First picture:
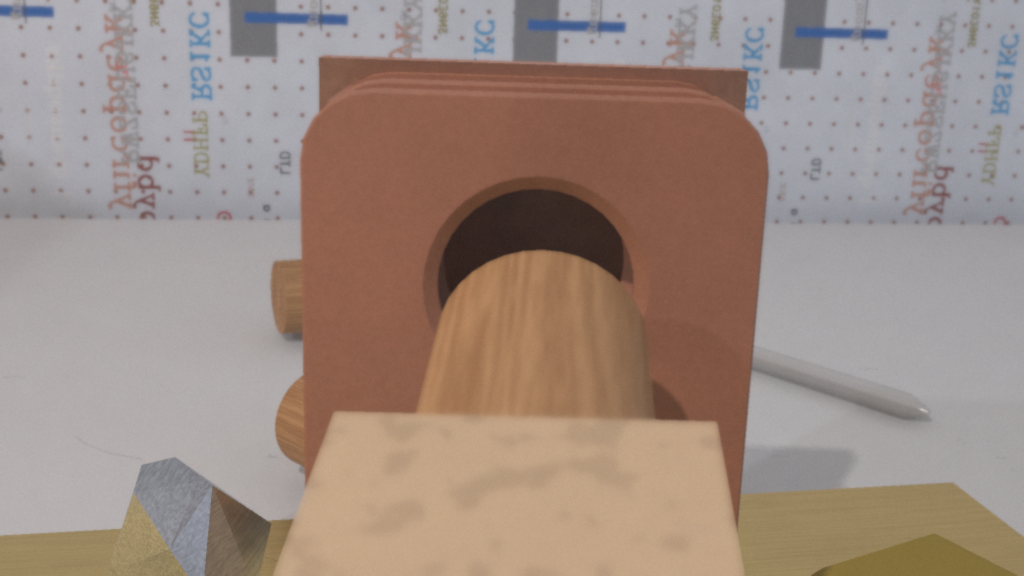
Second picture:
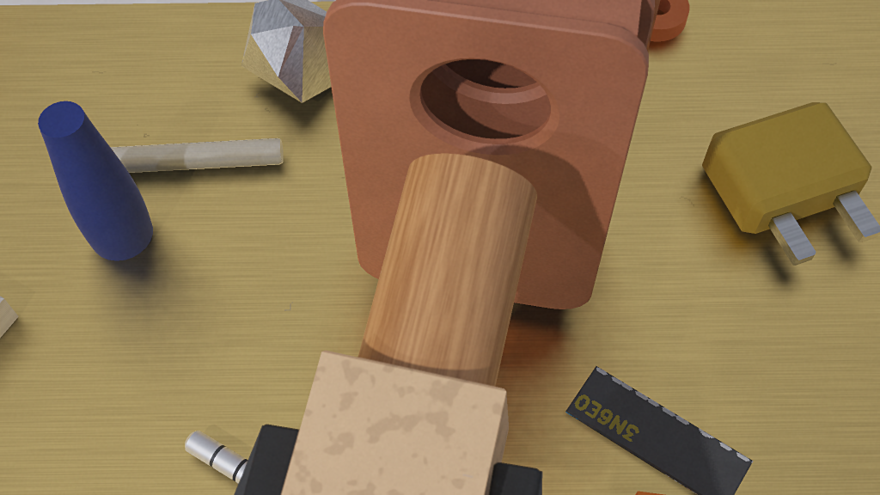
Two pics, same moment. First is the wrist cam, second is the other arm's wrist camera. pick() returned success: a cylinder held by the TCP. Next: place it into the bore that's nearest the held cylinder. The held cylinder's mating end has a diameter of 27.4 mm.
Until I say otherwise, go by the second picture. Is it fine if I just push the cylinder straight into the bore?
Not yet. Tilt the cylinder's tail end 2° right and 11° to the near side, pivoting on its tip. Move the cylinder 1 mm left and 3 mm to the near side. Then guide it straight in.
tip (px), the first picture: (541, 347)
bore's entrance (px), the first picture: (535, 288)
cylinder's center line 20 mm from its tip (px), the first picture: (535, 429)
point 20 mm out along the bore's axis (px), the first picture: (539, 329)
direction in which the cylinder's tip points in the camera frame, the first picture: [0.06, -0.43, 0.90]
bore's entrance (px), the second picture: (483, 109)
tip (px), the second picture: (472, 184)
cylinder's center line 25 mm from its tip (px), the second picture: (445, 296)
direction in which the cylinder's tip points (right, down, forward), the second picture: [0.23, -0.92, 0.33]
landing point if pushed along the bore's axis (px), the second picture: (485, 118)
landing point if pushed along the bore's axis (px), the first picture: (538, 310)

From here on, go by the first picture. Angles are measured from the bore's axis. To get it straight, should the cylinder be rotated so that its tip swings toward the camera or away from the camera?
Away from the camera

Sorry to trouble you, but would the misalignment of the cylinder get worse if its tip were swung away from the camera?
No
